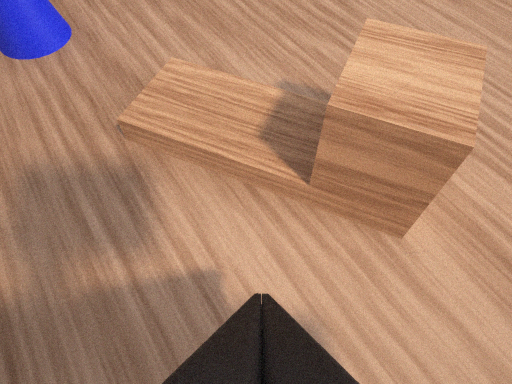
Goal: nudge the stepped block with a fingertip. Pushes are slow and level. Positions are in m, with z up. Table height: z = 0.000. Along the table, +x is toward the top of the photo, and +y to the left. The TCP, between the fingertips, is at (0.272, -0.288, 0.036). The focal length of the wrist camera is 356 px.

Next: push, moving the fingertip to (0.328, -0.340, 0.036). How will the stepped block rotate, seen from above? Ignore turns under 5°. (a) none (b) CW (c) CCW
c

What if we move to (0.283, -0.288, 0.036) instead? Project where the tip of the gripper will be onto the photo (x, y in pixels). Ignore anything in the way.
(261, 263)

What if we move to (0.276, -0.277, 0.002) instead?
(229, 314)

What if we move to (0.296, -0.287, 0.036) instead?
(255, 226)

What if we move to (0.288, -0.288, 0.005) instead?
(260, 280)

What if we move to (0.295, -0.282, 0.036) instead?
(242, 230)

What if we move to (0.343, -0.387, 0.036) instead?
(505, 122)

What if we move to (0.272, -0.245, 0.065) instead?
(69, 260)
